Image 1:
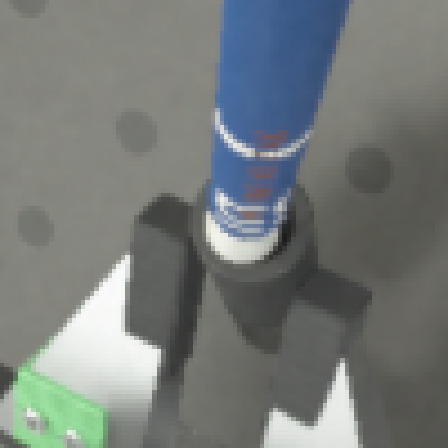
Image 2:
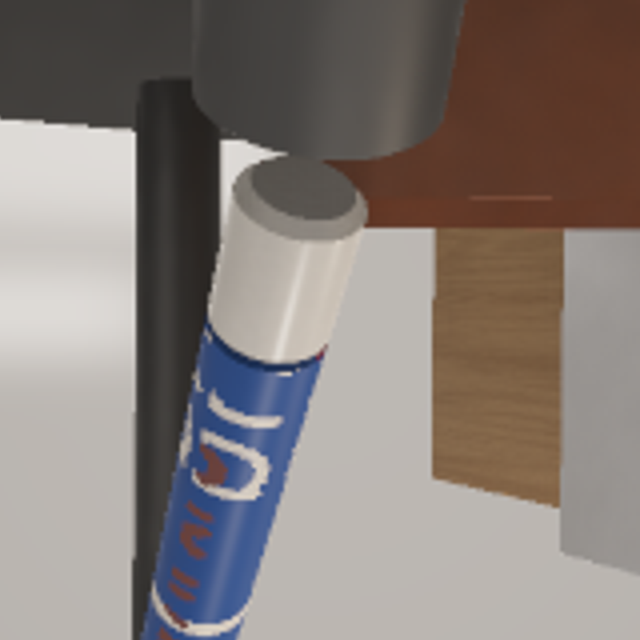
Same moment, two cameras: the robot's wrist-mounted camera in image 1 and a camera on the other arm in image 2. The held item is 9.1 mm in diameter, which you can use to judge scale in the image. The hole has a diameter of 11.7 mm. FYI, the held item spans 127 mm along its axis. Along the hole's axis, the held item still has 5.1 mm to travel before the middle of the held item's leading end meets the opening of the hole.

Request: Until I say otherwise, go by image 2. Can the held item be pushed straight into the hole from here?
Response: Not yet. Swing the held item's rear end 7 deg right and 3 deg to the near side, pivoting on its leading end. Move the held item 2.5 mm to the far side. Then guide it straight in.
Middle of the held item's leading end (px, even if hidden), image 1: (242, 229)
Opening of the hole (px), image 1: (251, 220)
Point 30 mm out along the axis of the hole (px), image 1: (229, 149)
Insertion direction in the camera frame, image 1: [0.03, 0.23, 0.97]
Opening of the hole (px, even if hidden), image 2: (318, 99)
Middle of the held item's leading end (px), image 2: (303, 186)
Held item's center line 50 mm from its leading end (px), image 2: (195, 613)
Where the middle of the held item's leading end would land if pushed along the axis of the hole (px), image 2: (311, 117)
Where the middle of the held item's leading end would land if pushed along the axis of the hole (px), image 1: (245, 238)
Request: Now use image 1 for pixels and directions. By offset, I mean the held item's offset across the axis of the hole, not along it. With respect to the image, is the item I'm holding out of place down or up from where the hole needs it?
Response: down
